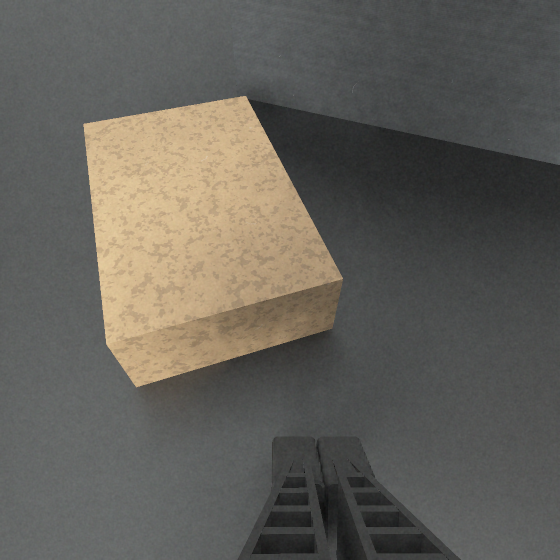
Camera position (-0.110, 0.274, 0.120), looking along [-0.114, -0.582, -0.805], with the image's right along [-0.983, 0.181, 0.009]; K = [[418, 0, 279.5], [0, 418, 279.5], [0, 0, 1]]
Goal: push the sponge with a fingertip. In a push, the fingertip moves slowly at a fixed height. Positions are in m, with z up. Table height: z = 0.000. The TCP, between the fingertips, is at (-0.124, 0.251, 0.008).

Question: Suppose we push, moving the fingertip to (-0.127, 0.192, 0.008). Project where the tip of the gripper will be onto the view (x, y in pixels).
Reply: (281, 276)

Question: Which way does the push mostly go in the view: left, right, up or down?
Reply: up

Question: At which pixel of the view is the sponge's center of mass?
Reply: (199, 219)

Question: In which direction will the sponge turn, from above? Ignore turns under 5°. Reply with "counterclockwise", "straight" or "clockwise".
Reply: counterclockwise

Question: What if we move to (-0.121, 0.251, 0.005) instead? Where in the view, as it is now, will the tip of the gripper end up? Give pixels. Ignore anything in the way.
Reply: (301, 469)

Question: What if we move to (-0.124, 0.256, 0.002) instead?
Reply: (318, 492)

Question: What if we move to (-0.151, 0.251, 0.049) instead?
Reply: (480, 381)

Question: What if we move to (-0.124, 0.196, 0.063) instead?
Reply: (277, 146)

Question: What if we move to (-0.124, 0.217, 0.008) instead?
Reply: (289, 344)
